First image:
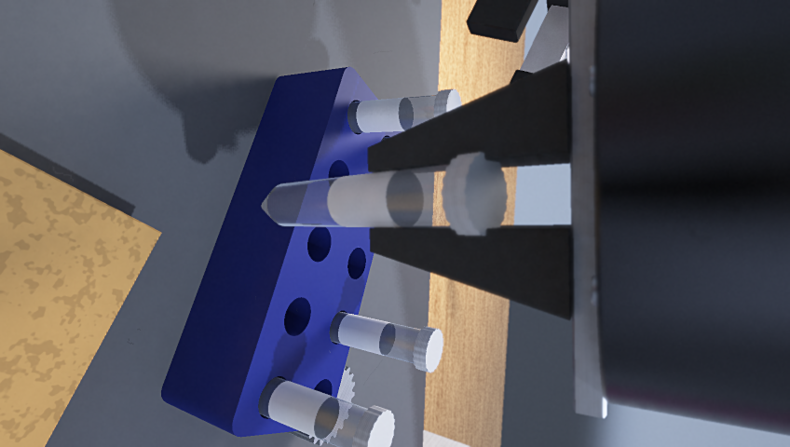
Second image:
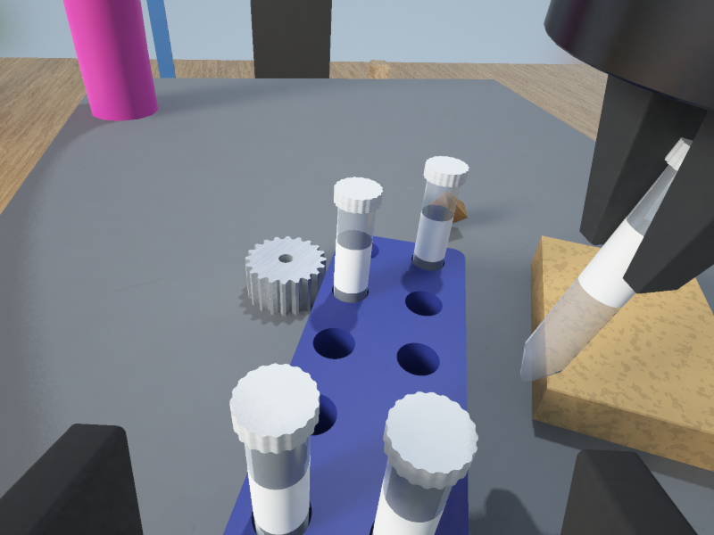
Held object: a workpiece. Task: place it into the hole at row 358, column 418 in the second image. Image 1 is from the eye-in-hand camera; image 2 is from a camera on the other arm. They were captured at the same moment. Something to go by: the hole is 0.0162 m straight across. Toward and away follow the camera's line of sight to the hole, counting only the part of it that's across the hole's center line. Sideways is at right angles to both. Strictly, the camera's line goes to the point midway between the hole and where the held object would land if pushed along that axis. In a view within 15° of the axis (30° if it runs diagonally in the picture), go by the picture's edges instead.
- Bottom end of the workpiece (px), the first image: (266, 205)
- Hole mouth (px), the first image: (319, 243)
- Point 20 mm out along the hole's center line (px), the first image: (357, 248)
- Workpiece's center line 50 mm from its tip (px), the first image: (360, 201)
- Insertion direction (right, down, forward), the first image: [-0.87, -0.07, 0.49]
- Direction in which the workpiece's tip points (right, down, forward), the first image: [-0.74, 0.00, 0.67]
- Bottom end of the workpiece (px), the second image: (524, 378)
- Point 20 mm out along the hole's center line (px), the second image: (426, 320)
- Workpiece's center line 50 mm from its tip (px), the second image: (613, 276)
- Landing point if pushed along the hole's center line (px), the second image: (522, 383)
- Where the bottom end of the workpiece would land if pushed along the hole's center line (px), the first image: (260, 205)
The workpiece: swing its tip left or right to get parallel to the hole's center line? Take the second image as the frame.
Right
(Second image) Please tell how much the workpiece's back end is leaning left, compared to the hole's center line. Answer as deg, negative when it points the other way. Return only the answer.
-13
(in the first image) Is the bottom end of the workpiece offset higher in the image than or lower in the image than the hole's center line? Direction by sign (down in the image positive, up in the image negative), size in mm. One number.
-12.7
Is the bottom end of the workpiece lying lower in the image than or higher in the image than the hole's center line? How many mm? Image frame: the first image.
Higher, 12.7 mm
